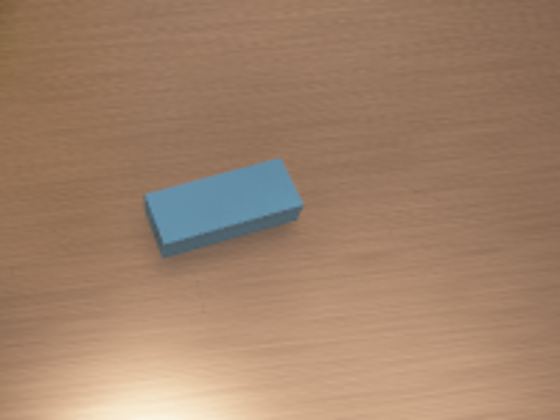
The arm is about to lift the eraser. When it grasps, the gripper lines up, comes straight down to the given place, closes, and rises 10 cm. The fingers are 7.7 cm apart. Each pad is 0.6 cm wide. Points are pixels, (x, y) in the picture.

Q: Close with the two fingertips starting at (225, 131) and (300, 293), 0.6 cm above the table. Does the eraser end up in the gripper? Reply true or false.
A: true
